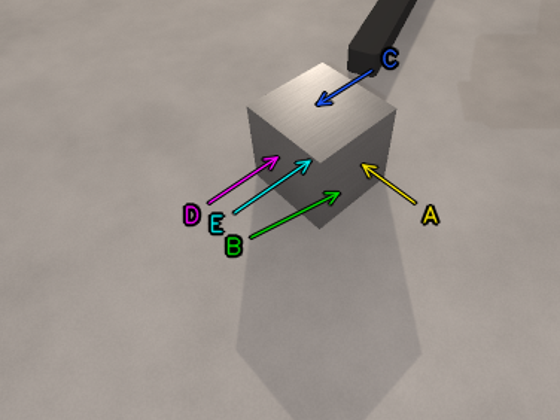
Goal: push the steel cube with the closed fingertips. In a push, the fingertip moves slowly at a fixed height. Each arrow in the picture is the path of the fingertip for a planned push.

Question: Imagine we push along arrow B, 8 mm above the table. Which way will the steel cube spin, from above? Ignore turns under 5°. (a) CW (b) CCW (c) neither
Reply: b

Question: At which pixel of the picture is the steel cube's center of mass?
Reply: [321, 144]

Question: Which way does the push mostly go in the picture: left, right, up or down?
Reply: right
